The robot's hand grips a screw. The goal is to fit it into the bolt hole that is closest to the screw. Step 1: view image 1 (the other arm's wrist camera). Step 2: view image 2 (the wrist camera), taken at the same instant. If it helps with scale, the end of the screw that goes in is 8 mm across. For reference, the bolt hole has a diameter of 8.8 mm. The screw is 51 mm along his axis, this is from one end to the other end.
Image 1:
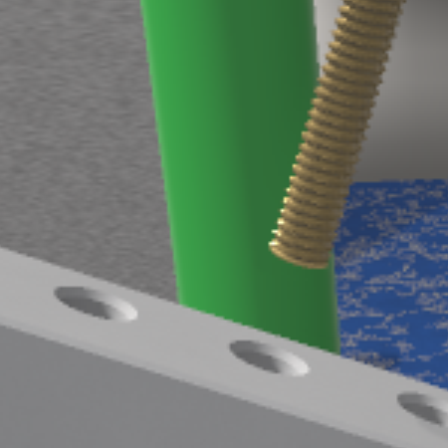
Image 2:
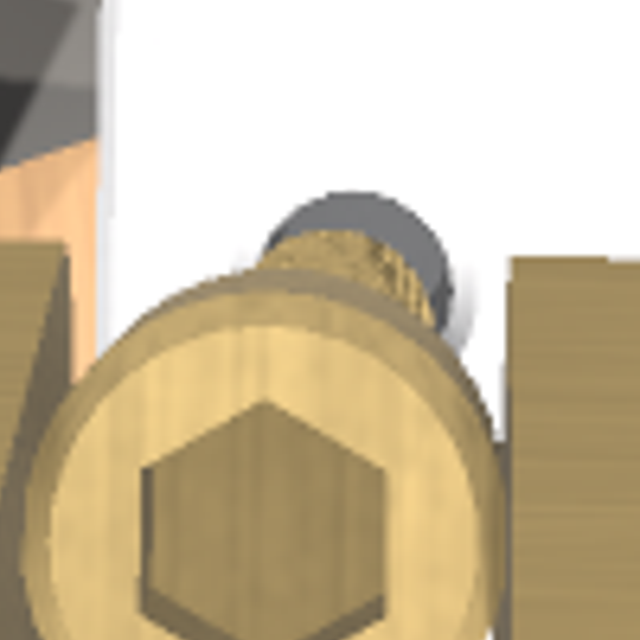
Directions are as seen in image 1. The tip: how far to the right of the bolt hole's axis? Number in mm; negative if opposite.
0.0
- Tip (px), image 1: x=298, y=258
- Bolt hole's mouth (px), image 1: x=269, y=357
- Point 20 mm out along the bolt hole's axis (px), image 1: x=310, y=215
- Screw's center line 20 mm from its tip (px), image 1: x=342, y=108
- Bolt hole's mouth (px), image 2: x=352, y=293
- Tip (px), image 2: x=332, y=326
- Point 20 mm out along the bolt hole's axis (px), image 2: x=337, y=344
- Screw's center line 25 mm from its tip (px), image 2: x=306, y=408
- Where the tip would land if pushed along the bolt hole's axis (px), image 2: x=343, y=292
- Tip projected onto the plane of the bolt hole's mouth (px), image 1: x=269, y=357
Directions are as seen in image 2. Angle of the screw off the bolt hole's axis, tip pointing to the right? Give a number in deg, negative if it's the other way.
0.0
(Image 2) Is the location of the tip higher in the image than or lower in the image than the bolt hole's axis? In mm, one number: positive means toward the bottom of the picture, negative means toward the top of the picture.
0.0
